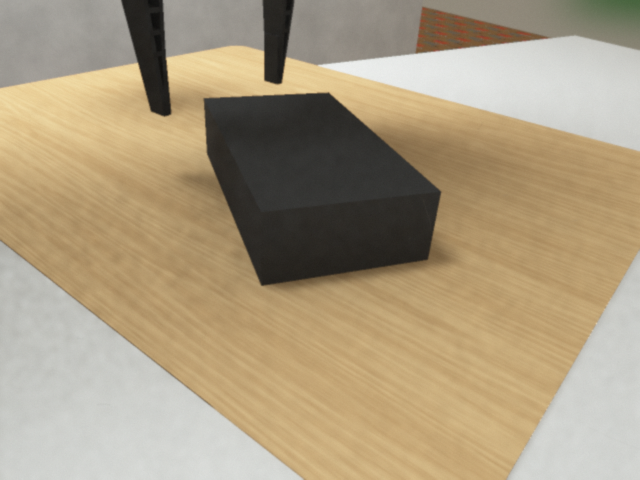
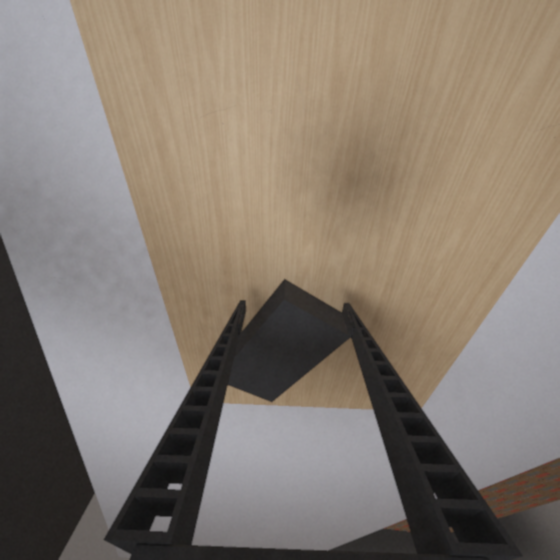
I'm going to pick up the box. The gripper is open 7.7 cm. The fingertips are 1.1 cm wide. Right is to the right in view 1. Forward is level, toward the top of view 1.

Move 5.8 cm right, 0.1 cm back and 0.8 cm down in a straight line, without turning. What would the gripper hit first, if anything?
The box
